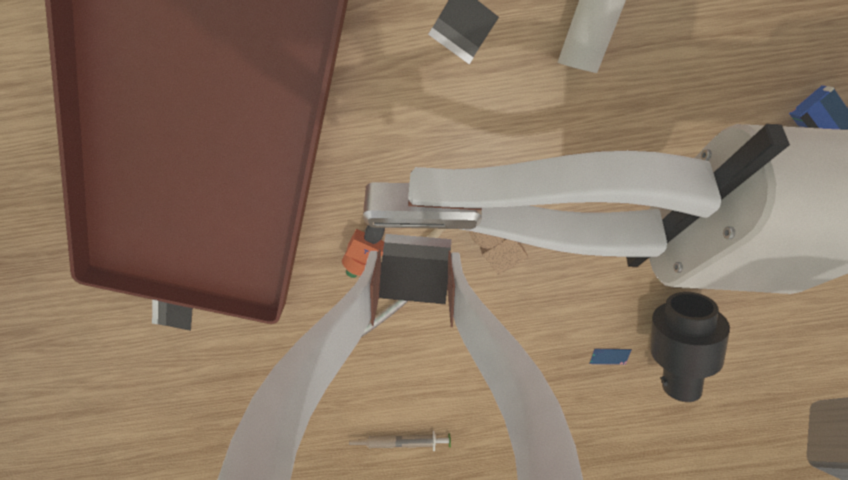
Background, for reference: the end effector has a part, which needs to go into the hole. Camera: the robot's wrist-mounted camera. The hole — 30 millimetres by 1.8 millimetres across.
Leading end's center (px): (418, 236)
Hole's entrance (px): (409, 224)
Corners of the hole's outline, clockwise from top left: (373, 222), (444, 224), (444, 226), (373, 224)
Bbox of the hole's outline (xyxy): [373, 222, 444, 226]
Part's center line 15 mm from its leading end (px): (414, 269)
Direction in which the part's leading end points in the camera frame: [0.11, -0.91, 0.41]
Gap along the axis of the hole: 3.2 mm
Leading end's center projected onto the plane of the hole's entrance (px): (418, 229)
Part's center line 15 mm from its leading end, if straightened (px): (417, 268)
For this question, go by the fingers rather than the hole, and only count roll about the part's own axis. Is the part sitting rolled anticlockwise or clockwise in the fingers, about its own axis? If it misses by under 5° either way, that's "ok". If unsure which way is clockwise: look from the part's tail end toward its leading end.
ok
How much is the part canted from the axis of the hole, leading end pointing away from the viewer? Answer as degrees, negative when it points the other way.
-2
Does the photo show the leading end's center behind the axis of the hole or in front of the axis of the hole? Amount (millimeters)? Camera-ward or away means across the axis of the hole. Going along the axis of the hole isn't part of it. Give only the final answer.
4.7 mm behind
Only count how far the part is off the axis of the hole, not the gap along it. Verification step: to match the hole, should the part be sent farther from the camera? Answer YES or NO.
NO
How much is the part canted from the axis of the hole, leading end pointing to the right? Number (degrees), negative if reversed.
5
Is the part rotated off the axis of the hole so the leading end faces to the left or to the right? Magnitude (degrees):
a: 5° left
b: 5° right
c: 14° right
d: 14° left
b
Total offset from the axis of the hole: 6.3 mm
